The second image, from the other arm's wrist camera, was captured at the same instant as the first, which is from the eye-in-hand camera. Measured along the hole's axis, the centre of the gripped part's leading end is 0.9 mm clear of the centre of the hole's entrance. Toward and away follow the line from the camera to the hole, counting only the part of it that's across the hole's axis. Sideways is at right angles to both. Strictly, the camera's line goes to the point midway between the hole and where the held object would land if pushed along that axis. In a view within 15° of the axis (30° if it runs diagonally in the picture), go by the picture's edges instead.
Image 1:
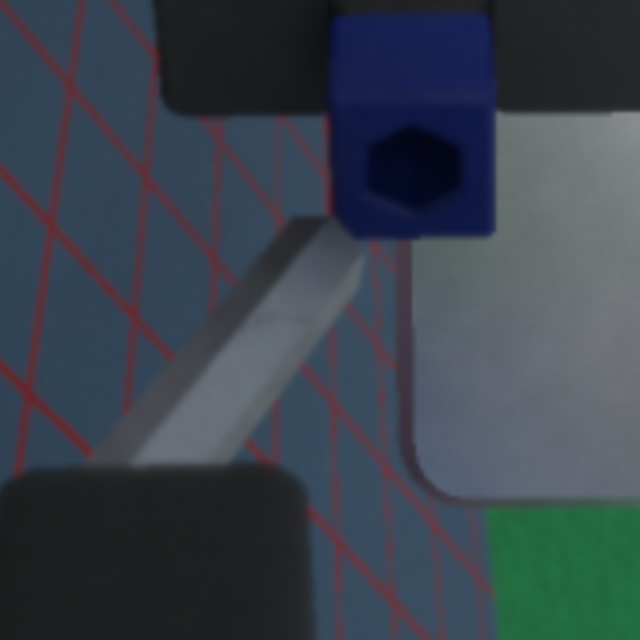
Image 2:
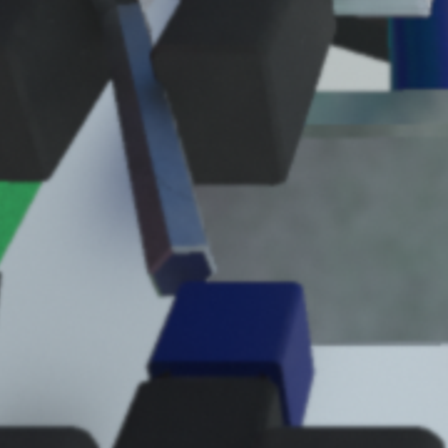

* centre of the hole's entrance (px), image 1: (412, 172)
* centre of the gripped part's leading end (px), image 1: (328, 248)
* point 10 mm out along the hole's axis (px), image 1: (414, 341)
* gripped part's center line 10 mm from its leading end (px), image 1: (213, 393)
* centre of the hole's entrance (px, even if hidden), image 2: (250, 326)
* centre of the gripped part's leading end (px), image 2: (183, 274)
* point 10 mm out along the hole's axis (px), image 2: (284, 216)
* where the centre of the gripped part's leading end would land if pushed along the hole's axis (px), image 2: (179, 284)
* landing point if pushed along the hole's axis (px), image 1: (328, 234)
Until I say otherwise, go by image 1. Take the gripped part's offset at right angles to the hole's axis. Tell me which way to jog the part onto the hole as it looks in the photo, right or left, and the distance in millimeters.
Right, 4 millimeters
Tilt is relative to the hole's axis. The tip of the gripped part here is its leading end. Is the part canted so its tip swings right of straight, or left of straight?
Right
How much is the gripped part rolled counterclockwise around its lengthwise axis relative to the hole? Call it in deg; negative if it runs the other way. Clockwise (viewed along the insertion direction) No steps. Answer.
-10
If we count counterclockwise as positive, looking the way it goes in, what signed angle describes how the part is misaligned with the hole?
-10°
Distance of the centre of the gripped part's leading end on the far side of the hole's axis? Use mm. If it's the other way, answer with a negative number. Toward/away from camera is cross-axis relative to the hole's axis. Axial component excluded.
+4
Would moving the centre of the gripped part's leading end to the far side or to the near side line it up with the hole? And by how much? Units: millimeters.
near side, 4 mm
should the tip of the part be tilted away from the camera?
no
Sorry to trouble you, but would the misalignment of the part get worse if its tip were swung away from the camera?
Yes
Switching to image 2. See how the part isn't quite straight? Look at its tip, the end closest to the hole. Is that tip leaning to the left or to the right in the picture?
Right
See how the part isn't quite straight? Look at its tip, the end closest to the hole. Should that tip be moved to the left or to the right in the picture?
Left
